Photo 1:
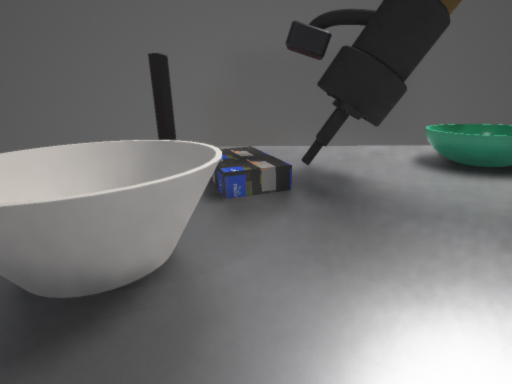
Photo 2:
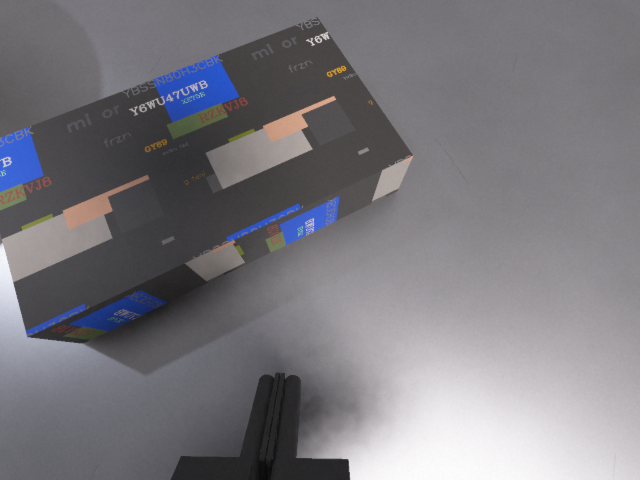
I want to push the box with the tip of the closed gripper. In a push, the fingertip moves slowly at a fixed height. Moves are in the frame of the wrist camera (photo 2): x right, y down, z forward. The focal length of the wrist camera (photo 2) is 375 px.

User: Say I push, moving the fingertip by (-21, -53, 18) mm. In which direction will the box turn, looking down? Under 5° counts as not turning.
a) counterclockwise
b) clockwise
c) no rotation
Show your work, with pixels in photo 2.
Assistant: The push goes from (280, 387) to (222, 207).
In photo 2, it goes mostly up.
The center of mass is at (206, 170).
The push's line passes through the center of mass.
Pushing up, through the center of mass, slides it with almost no turn.
Answer: c

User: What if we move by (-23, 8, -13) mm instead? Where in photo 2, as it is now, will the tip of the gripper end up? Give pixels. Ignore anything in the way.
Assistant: (180, 439)
